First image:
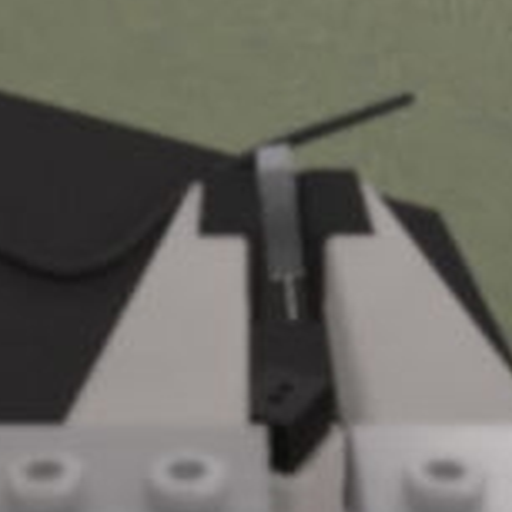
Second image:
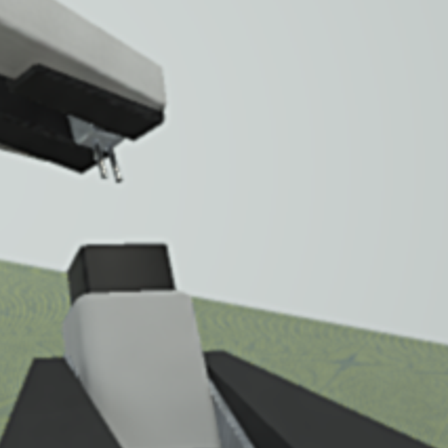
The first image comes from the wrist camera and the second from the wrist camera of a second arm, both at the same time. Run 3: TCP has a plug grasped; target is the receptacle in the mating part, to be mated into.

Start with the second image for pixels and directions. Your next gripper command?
Tilt the plug's rear end 5 degrees to the right and 3 degrees nearer to the camera, pivoting on its tip. Roll it 29 degrees clockwise, as seen from its rear end. Shift the plug 1.2 mm to the left and 0.8 mm further from the camera. Then guide it straight in.
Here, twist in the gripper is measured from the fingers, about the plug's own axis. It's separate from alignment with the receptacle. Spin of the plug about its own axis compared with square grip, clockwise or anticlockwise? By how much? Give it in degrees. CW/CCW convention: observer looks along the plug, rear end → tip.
Hard to tell from this view: somewhere between 19 degrees clockwise and 13 degrees anticlockwise. I'd look again from closer, or from another side.
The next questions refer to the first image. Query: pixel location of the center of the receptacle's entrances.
(279, 392)
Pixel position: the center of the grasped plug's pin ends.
(292, 311)
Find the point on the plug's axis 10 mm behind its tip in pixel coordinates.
(282, 232)
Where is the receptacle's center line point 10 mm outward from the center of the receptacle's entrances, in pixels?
(279, 316)
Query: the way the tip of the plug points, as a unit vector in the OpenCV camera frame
[0.13, 0.90, 0.43]
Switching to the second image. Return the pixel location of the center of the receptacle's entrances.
(115, 256)
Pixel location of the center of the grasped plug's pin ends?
(112, 179)
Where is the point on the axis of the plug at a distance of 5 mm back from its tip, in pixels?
(103, 147)
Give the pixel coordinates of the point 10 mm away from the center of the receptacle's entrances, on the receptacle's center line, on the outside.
(103, 185)
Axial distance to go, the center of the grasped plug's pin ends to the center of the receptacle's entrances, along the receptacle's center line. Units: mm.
10.4 mm
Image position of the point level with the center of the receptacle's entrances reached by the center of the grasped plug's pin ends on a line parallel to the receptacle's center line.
(124, 252)
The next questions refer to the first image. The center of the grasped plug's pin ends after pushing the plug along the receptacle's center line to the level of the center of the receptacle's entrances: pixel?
(292, 391)
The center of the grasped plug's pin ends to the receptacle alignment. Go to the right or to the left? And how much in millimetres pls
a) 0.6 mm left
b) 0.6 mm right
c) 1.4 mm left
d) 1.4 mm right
c
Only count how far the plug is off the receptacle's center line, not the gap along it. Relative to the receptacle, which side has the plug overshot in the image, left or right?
Right
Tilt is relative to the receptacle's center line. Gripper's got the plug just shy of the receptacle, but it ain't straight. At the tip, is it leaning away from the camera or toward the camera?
Away
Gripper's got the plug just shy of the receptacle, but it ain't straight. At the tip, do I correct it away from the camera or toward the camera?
Toward
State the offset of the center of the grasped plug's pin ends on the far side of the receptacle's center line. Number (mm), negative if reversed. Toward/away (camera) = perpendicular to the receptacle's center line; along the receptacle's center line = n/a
0.3
